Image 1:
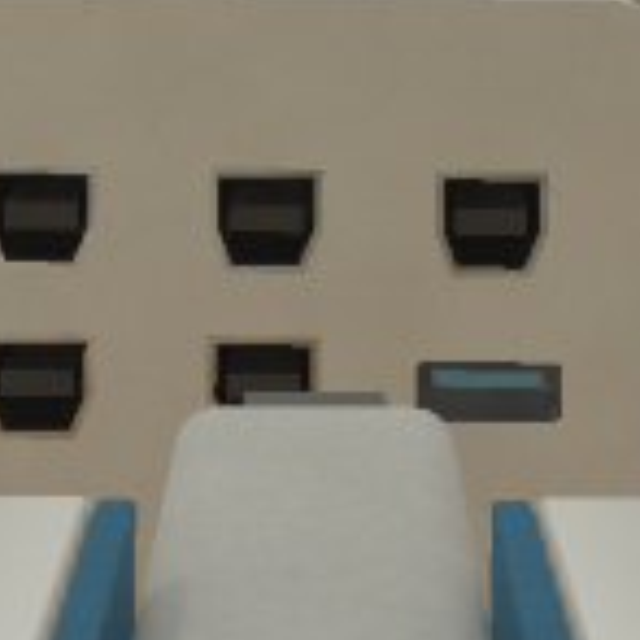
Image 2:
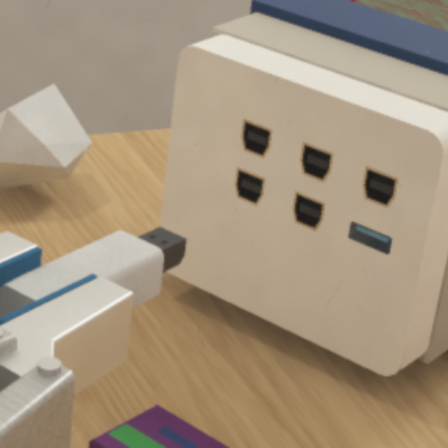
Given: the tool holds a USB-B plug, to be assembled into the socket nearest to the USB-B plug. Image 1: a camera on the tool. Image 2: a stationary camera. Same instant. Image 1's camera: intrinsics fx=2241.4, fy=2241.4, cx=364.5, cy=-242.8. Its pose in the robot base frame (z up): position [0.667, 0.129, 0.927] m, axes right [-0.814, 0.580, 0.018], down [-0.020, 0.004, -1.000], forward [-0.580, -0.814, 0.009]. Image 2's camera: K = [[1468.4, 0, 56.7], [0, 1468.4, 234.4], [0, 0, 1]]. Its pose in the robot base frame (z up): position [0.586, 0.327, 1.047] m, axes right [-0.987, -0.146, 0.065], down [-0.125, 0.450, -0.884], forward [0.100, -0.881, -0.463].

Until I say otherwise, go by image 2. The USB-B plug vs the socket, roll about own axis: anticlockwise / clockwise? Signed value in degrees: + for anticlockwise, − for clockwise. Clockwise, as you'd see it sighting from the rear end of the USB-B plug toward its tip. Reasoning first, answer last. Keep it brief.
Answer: Across its tip, its midline runs from (170, 259) to (173, 232)
Matched to the socket, that would run from (170, 259) to (174, 232)
So it's rolled about 0°
=> 0
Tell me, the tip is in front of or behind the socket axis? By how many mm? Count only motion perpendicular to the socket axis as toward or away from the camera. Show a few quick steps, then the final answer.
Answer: Tip at (172, 246), socket at (315, 162)
Gap along the axis ≈ 66.1 mm
Pushed straight in, it lands at (329, 169)
Its miss has a component of 9.8 px toward the viewer
Scale that way ≈ 3.06 px/mm
Offset = 9.8 / 3.06 = 3.2 mm
=> In front, 3.2 mm
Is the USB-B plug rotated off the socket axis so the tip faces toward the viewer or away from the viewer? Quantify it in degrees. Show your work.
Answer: If it were straight, the USB-B plug would be seen about 44° from end-on
It's seen about 44° from end-on
Its rear end leans 44 - 44 = 0°
=> 0°
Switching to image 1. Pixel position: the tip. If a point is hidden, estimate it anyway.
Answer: (314, 454)
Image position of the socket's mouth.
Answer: (266, 220)
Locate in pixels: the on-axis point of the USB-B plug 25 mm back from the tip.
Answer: (312, 618)
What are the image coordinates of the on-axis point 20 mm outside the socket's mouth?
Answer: (259, 271)
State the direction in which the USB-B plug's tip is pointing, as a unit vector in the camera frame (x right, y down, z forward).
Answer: [-0.02, 0.01, 1.00]
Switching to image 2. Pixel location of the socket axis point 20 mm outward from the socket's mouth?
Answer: (271, 183)
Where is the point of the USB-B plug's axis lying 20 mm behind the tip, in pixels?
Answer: (116, 273)
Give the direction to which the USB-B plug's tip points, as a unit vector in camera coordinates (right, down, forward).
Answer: [0.68, -0.30, 0.67]
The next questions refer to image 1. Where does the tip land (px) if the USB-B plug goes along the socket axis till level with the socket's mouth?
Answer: (317, 223)
